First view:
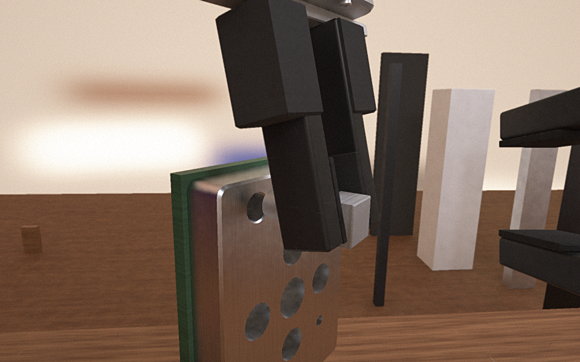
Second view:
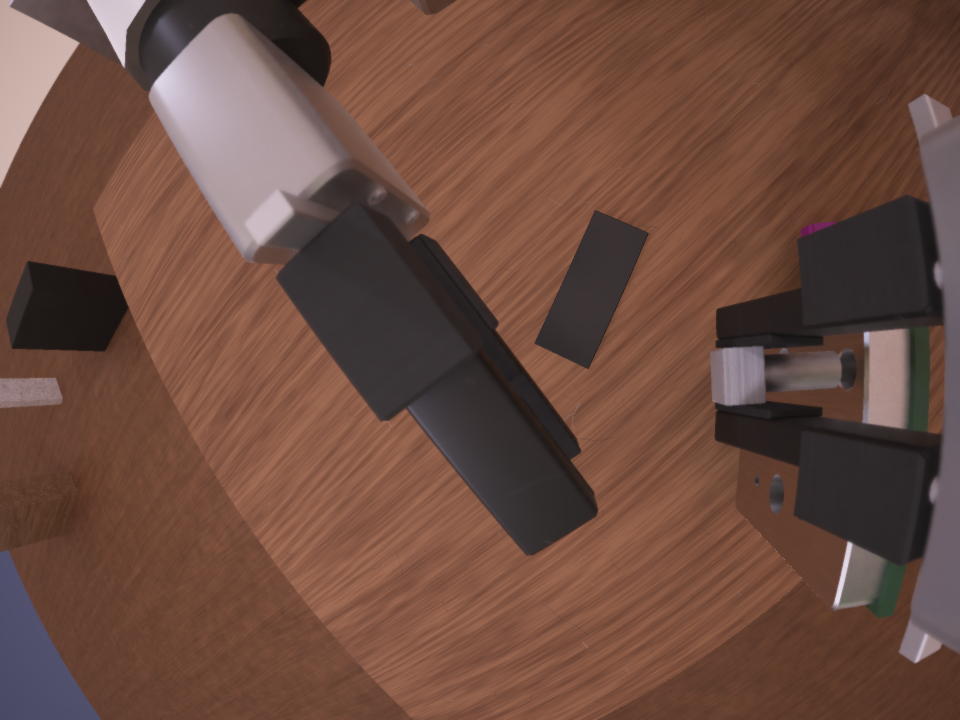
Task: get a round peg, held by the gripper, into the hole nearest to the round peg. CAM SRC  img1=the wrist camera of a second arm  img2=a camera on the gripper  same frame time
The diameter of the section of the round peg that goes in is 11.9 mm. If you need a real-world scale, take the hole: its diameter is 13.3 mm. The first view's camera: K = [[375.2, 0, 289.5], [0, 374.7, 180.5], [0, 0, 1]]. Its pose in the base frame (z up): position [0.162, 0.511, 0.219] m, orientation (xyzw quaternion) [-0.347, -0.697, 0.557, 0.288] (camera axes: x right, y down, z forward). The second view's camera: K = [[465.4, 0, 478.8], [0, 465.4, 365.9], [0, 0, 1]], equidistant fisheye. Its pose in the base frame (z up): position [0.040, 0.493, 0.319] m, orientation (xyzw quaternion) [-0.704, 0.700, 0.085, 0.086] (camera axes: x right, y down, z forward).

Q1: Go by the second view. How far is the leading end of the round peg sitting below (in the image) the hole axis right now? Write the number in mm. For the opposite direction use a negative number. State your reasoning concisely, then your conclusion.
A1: Tip at (833, 369), hole at (846, 369)
Gap along the axis ≈ 7.4 mm
Pushed straight in, it lands at (850, 369)
Its miss has a component of 0.1 px toward the top of the picture
Scale that way ≈ 3.02 px/mm
Offset = 0.1 / 3.02 = 0.0 mm
=> 0.0
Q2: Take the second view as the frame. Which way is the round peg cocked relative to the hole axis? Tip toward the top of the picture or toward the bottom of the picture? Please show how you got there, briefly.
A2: Tip at (833, 369)
30 mm back along its center line: (753, 374)
If it were straight, that would be at (753, 369)
The difference has a component of 5.3 px toward the bottom of the picture
At about 3.21 px/mm, that's 5.3 / 3.21 = 1.7 mm
Its tail end leans asin(1.7 / 30) = 3° that way, so its tip points toward the top of the picture
=> up
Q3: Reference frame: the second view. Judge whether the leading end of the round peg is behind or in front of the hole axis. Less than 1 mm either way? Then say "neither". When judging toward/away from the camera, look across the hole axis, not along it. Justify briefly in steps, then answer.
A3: The second view: tip at (833, 369), hole at (846, 369)
The first view: tip at (270, 203), hole at (257, 207)
Let g be the gap along the axis, d the offset away from the second view's camera, and s the offset downward in the second view
s ≈ 0.0 mm
In the second view it looks 4.6 mm out along the axis: 0.85 g + 0.52 d = 4.6
In the first view it looks -3.0 mm across the axis (down is positive): 0.93 d - 0.37 s = -3.0
Solving: g = 7.4 mm, d = -3.2 mm
=> in front
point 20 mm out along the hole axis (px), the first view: (293, 216)
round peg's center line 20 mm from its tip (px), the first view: (309, 211)
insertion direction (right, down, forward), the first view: [-0.80, -0.14, 0.58]
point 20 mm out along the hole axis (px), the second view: (797, 369)
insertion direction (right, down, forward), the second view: [0.97, 0.00, -0.24]
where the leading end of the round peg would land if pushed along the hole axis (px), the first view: (257, 200)
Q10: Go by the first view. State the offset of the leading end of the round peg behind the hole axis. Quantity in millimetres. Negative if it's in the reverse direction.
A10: -1.2
